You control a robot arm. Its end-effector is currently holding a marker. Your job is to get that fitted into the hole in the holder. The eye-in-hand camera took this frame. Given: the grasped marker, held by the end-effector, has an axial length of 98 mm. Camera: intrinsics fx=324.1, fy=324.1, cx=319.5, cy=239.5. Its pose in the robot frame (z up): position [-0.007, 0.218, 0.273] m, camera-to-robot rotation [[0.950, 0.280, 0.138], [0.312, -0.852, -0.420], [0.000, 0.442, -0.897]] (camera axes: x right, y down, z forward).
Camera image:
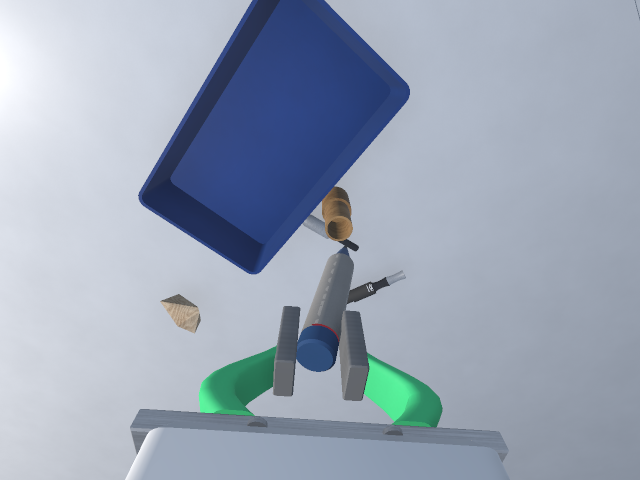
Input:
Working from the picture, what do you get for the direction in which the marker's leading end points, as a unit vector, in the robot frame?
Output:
[0.19, 0.03, -0.98]

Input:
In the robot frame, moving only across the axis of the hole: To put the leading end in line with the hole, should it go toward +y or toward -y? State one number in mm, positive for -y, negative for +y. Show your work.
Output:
Move to the right ≈ -2.7 mm, along [0.89, 0.46, 0.00]
Move further from the camera ≈ -2.1 mm, along [0.46, -0.89, 0.00]
y: -2.7 × 0.46 + -2.1 × -0.89 = 0.6 mm
So: -0.6

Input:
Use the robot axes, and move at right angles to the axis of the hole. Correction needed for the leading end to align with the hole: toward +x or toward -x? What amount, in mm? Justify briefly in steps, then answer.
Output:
Move to the right ≈ -2.7 mm, along [0.89, 0.46, 0.00]
Move further from the camera ≈ -2.1 mm, along [0.46, -0.89, 0.00]
x: -2.7 × 0.89 + -2.1 × 0.46 = -3.4 mm
So: 3.4 mm -x

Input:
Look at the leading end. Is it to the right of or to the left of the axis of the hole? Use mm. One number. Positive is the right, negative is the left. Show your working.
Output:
Leading end at (345, 246), hole at (338, 228)
Gap along the axis ≈ 24.3 mm
Pushed straight in, it lands at (343, 230)
Its miss has a component of 3.9 px to the right
Scale that way ≈ 1.41 px/mm
Offset = 3.9 / 1.41 = 2.8 mm
So: 2.8

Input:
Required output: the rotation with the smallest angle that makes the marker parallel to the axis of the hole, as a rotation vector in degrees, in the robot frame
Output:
[-2, 11, 0]

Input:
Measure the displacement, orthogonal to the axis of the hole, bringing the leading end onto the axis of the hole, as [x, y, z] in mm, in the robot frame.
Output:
[-3.4, 0.6, 0.0]

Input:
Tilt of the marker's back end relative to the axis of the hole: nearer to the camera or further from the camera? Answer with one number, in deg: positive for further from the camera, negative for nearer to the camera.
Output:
-4

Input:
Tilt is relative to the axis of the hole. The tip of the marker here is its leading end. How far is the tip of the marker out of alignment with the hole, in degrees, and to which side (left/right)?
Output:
10 degrees, right

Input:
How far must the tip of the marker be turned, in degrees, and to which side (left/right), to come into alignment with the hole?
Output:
10 degrees, left

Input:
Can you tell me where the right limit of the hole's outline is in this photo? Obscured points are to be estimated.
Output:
(350, 227)

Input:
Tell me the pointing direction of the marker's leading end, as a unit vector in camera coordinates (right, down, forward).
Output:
[0.19, -0.40, 0.90]

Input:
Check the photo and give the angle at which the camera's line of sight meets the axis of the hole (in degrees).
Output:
24

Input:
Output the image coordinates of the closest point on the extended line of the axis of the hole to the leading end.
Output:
(340, 244)
